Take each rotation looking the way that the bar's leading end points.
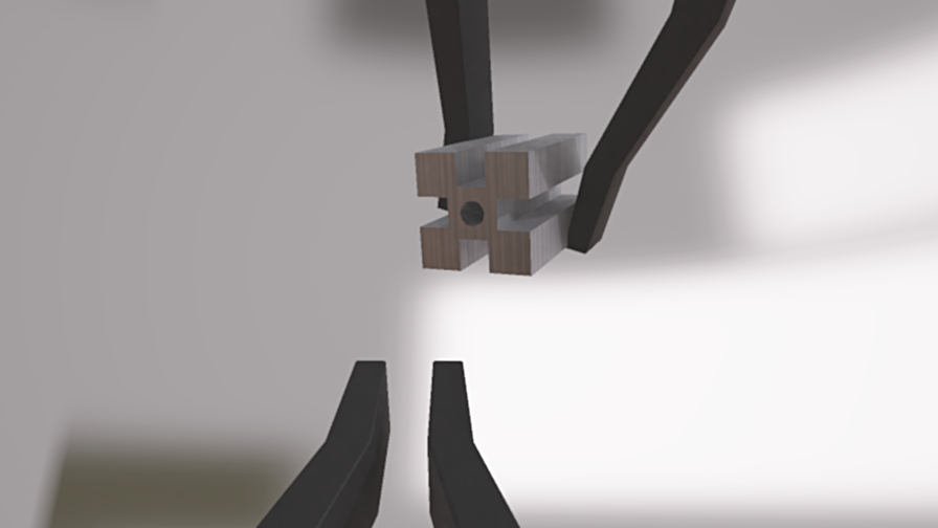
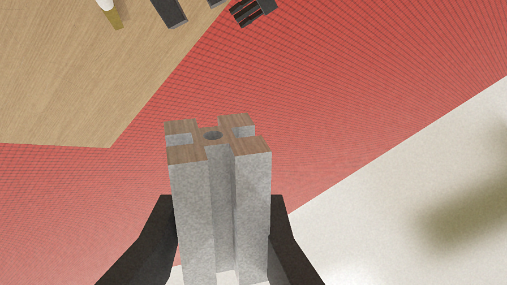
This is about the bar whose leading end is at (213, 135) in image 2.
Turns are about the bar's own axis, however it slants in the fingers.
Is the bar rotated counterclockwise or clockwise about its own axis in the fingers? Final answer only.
clockwise
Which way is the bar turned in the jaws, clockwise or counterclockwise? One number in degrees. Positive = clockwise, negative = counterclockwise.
14.5
